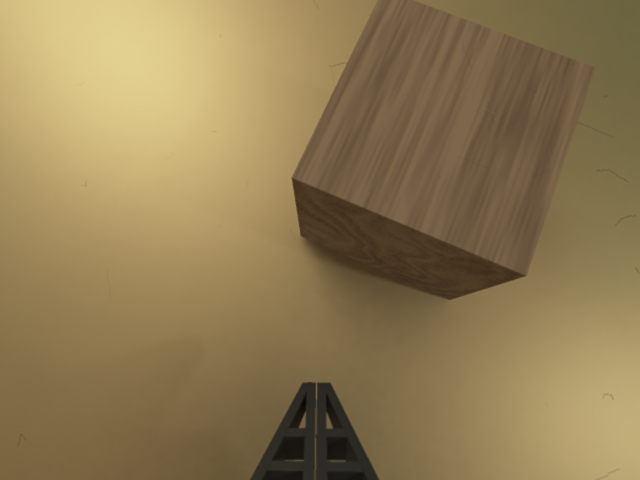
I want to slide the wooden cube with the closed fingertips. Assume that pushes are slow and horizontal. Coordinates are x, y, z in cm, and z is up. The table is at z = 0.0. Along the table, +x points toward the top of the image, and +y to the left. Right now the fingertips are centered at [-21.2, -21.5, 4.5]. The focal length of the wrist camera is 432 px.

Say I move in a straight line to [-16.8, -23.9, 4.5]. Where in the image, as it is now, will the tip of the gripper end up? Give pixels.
[411, 207]

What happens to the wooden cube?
It slides along with almost no turn.
